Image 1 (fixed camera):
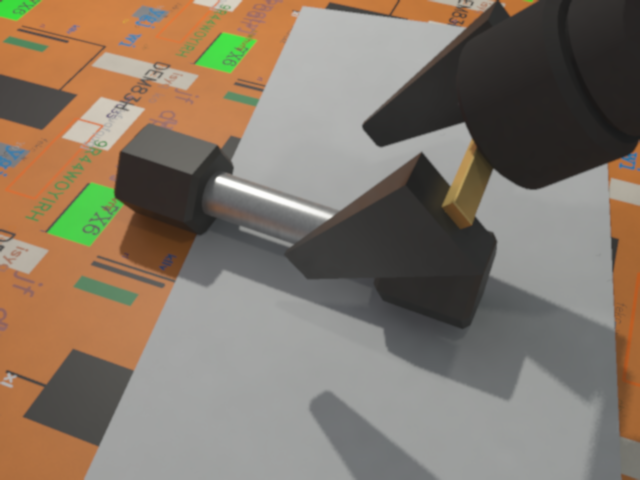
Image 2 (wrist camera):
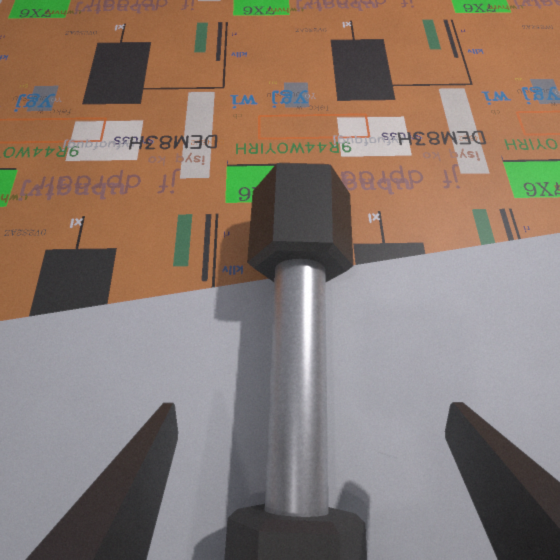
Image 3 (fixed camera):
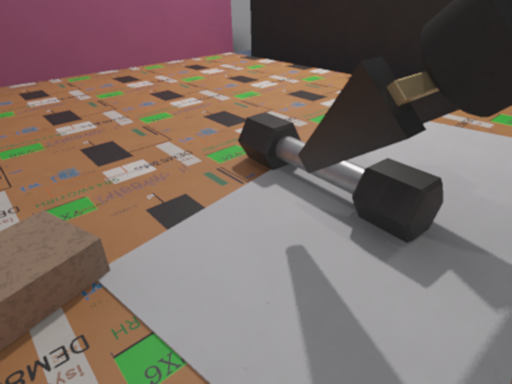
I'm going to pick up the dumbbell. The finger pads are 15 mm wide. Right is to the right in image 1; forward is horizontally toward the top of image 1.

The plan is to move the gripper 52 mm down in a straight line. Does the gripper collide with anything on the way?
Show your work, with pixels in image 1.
Path of the gripper's tip: [336, 195] to [333, 265]
Height above the table: 45 mm to -7 mm
After 40 mm, a finger hits the table at [377, 198].
Answer: Yes
